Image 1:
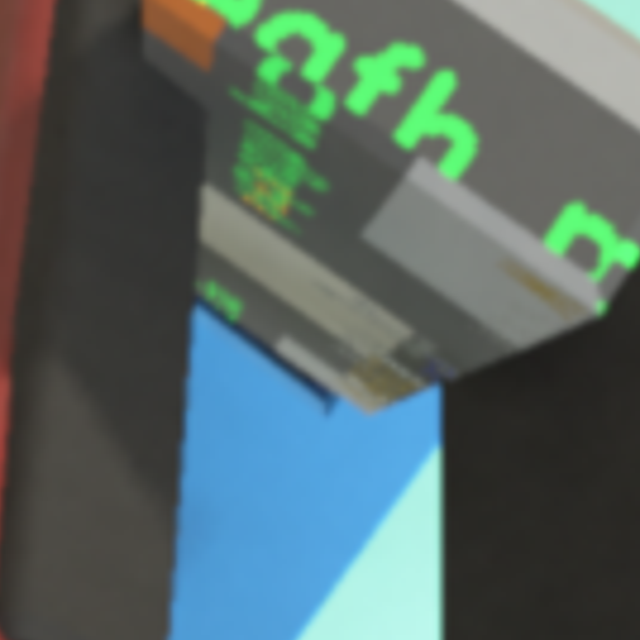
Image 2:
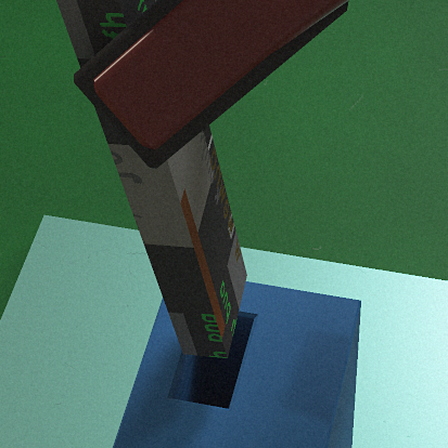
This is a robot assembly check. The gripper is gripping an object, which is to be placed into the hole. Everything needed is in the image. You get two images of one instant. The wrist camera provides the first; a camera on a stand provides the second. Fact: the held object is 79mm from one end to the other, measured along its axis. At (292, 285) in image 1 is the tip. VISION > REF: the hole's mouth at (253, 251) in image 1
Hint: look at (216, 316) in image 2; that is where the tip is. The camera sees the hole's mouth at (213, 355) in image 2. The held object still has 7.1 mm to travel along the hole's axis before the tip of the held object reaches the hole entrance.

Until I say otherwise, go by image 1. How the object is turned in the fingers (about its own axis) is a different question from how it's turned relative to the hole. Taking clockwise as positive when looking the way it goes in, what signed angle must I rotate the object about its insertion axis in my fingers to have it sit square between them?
-10°
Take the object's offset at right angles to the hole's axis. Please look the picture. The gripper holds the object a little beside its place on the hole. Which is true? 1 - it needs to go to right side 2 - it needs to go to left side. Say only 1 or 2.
2
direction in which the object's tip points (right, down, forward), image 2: [0.12, 0.52, 0.85]
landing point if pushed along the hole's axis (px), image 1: (286, 281)
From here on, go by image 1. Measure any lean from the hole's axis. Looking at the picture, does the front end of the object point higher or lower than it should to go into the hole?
lower
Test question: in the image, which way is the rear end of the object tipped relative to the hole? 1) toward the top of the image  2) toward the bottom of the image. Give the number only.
1
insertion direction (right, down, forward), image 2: [0.02, 0.56, 0.83]
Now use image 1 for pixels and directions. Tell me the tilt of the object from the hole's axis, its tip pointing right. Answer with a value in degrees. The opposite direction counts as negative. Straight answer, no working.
0
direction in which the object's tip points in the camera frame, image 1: [-0.10, 0.27, 0.96]
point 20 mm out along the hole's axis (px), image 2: (205, 278)
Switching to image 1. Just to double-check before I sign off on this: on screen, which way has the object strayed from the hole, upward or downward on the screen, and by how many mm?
Downward, 1.7 mm
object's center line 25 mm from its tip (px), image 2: (186, 216)
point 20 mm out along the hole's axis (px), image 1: (264, 260)
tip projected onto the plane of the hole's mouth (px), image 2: (218, 342)
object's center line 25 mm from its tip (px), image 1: (319, 241)
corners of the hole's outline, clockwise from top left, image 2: (199, 307), (254, 316), (228, 406), (171, 396)
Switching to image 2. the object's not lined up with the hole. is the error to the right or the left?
to the right
